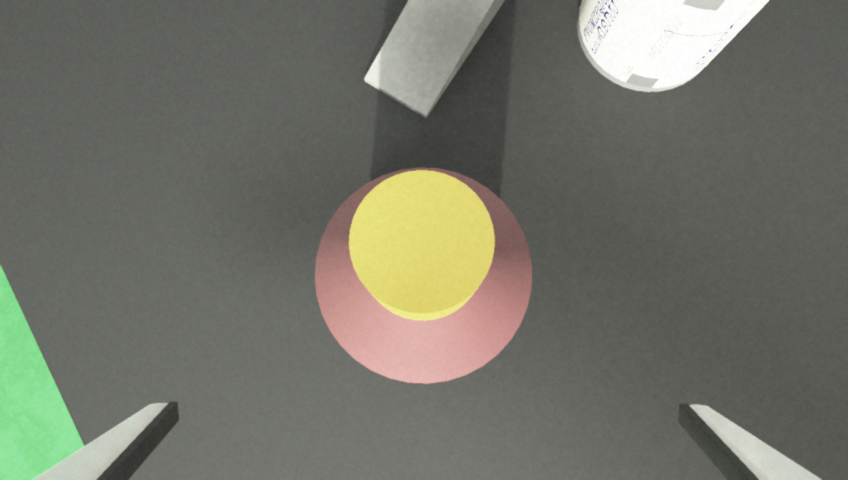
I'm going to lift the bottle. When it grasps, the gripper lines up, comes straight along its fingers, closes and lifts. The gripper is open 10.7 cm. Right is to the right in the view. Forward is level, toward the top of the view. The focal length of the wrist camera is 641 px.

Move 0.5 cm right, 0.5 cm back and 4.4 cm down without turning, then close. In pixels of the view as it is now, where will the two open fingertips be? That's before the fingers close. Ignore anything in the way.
(255, 413) and (637, 415)

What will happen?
The fingers miss it, and close on air.
